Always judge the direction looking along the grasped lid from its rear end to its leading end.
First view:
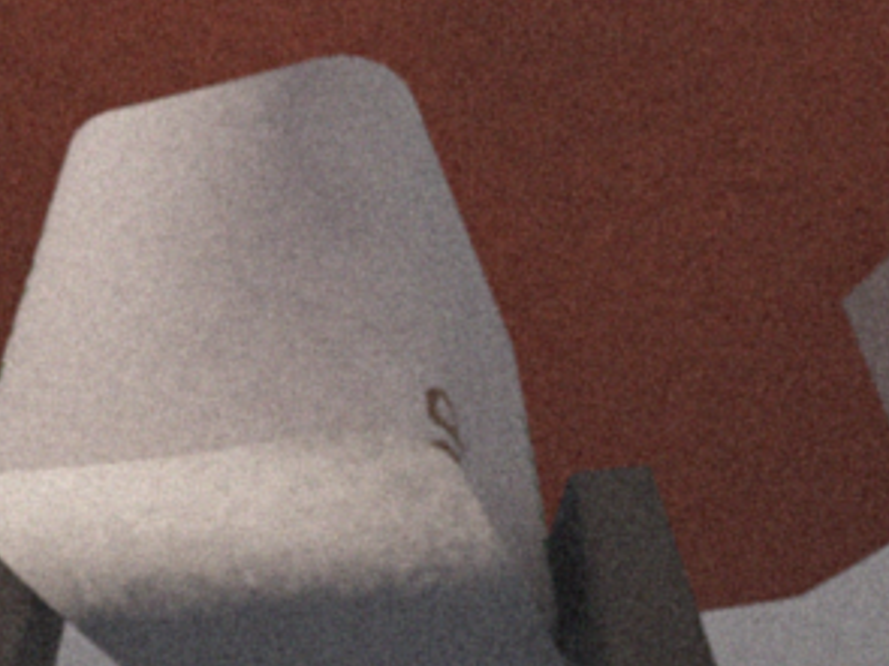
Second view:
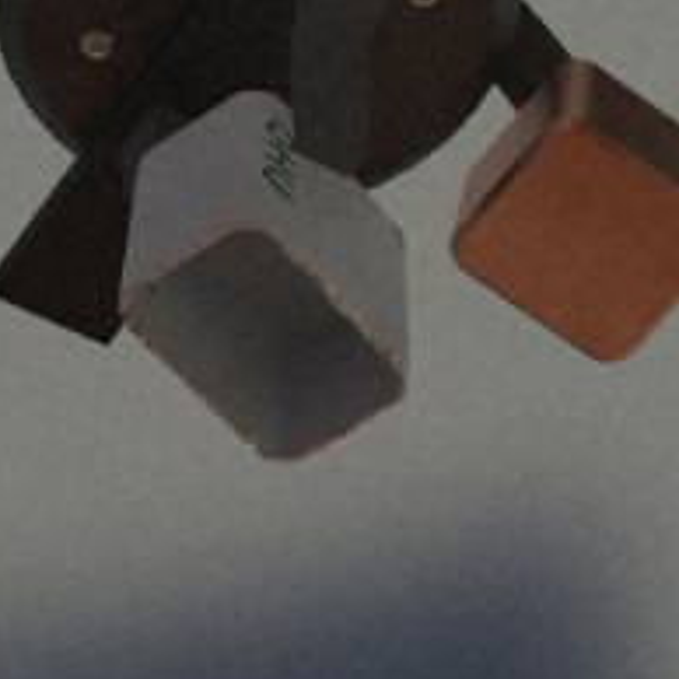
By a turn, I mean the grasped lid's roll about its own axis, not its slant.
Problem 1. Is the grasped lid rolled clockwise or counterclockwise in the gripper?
Counterclockwise
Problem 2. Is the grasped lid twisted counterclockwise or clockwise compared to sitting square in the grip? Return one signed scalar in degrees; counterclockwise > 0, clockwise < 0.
20
